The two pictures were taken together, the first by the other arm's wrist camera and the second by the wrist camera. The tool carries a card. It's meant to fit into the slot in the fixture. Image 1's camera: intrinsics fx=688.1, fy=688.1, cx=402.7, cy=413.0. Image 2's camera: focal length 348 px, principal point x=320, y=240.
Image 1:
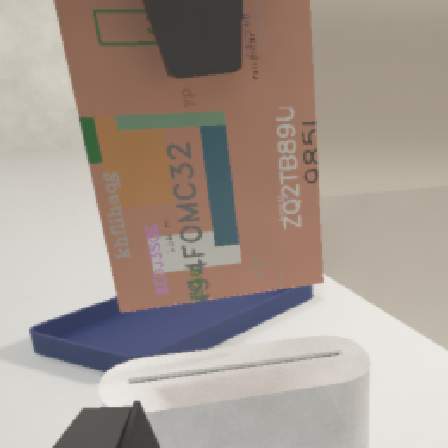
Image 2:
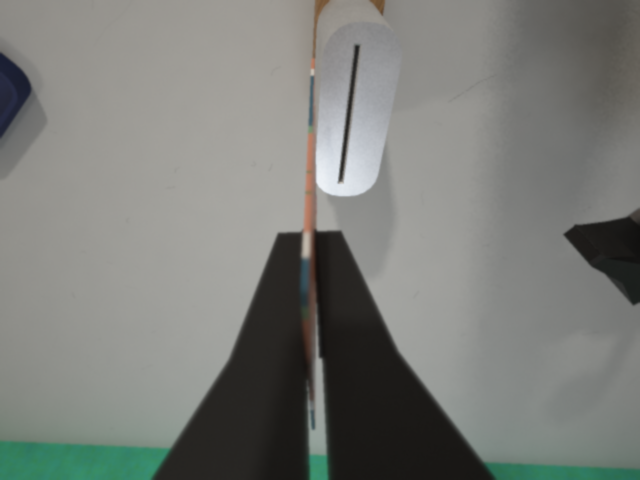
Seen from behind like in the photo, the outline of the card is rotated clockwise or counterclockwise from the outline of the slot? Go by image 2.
counterclockwise

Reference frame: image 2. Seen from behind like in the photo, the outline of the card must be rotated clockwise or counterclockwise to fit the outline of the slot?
clockwise

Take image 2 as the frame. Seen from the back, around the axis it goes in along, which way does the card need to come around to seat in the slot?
Clockwise

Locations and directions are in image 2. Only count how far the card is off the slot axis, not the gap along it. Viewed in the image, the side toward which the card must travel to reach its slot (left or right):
Right

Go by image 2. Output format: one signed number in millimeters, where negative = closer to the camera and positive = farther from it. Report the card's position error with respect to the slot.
-3.2

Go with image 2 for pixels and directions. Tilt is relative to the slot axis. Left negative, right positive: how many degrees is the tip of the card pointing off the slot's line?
3°
